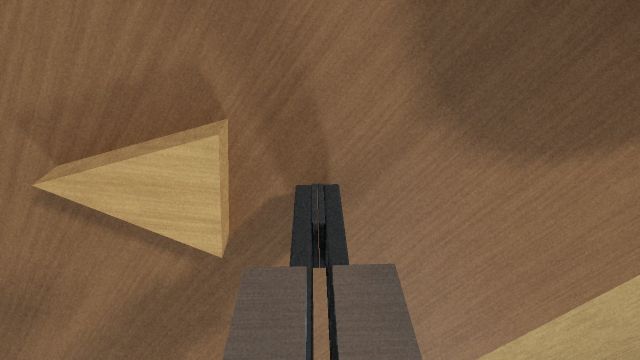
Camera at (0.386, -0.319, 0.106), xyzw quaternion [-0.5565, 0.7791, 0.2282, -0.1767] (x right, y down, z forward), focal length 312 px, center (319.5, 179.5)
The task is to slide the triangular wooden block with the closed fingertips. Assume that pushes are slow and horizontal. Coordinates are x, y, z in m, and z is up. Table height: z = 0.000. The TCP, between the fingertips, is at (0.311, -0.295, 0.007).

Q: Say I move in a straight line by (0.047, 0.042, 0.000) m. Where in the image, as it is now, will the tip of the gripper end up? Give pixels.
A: (158, 135)

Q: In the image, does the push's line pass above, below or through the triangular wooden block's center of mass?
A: Above it

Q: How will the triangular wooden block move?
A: It slides, and turns counterclockwise by about 40° (seen from above).
